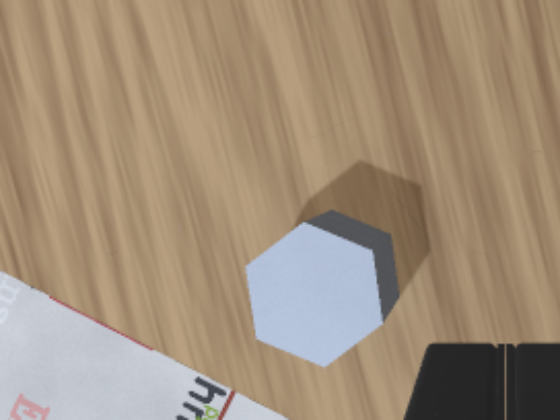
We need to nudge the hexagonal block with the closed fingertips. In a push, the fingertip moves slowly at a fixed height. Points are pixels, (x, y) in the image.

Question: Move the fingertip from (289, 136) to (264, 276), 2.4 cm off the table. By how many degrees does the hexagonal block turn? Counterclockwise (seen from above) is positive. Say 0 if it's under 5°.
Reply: 43

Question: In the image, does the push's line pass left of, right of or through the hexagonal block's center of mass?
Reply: Left of it

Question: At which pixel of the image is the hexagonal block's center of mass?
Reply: (328, 283)

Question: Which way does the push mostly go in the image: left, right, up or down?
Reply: down
